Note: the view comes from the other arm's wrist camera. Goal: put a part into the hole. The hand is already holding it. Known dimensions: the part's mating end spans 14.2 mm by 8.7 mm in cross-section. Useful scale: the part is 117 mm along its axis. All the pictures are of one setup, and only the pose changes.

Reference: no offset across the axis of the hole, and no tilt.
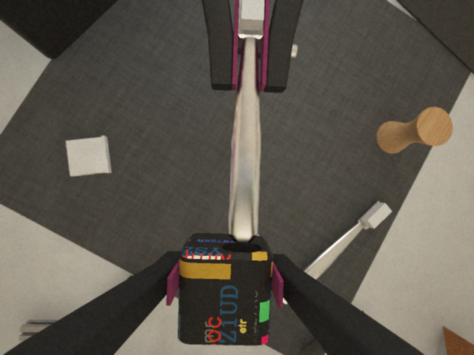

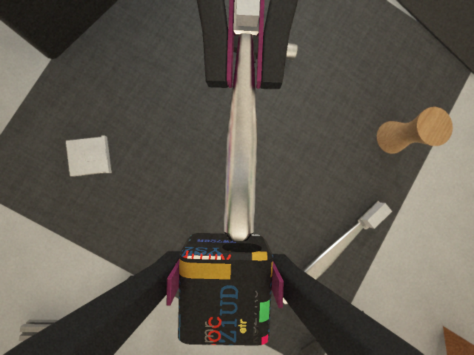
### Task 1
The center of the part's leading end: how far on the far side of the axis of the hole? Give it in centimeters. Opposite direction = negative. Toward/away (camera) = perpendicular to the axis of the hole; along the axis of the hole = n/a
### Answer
-0.11

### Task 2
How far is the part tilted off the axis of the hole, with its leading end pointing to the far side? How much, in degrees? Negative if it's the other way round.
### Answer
0
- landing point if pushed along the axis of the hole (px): (237, 248)
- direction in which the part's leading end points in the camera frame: [-0.04, 1.00, 0.07]

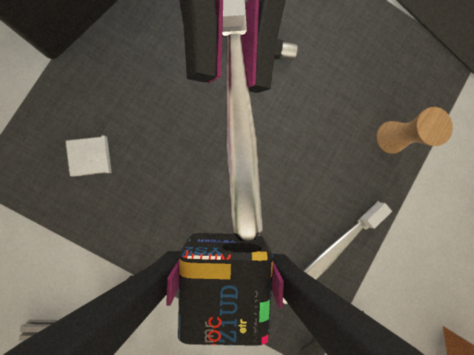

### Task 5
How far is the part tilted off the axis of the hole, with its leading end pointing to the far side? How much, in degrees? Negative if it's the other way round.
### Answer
+1
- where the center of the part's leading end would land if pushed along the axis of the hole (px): (247, 247)
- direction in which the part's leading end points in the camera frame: [0.07, 0.99, 0.08]

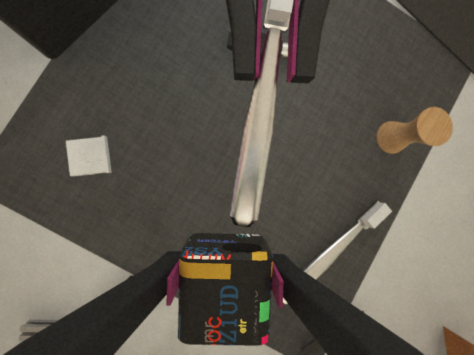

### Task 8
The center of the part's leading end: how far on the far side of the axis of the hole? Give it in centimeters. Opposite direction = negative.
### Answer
+0.54

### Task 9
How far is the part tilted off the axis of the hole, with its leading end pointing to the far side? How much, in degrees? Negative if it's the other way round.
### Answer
+2
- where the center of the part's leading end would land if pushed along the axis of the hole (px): (241, 243)
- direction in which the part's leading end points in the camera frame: [-0.16, 0.98, 0.10]

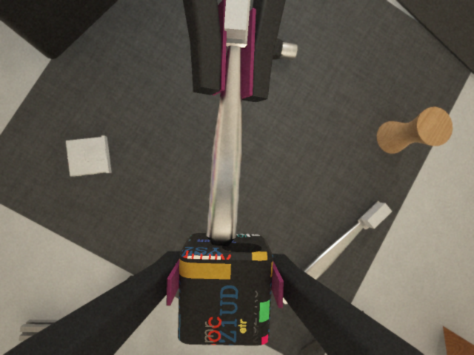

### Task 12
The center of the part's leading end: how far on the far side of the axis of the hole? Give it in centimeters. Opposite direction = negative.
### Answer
+0.28

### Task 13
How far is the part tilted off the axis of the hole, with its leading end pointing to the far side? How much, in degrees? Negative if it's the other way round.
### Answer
0
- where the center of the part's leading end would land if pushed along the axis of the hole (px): (220, 244)
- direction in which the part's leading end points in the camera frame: [-0.07, 1.00, 0.07]

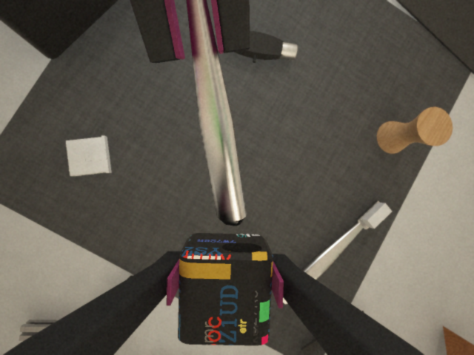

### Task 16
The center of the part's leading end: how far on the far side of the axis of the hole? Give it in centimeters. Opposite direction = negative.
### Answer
-0.28

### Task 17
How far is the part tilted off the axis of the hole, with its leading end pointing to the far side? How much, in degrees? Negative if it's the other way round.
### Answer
+18
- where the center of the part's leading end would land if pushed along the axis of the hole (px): (231, 249)
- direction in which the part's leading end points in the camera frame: [0.13, 0.92, 0.37]

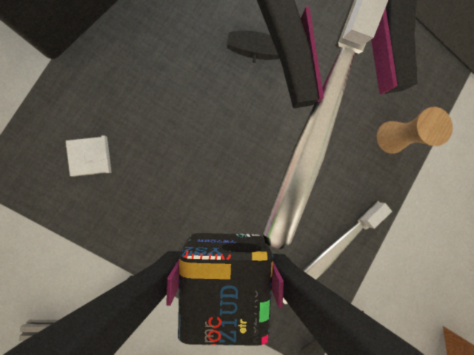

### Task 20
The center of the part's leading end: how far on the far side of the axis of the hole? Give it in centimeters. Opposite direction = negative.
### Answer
+0.19

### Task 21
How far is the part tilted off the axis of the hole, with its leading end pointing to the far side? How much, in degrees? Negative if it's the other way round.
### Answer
+3
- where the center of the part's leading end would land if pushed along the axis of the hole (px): (273, 248)
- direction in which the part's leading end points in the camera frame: [-0.33, 0.94, 0.14]

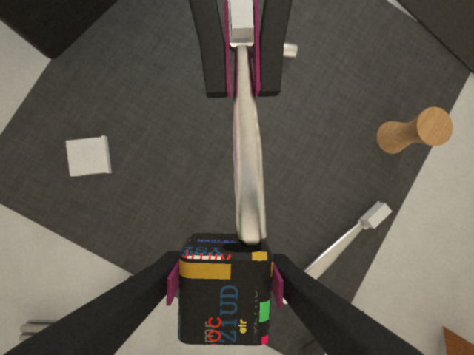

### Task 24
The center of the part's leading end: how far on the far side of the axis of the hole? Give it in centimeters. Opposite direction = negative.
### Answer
+0.05

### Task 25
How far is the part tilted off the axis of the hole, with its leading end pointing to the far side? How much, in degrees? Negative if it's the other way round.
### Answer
-1
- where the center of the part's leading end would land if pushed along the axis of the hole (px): (251, 247)
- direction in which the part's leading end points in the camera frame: [0.05, 1.00, 0.04]
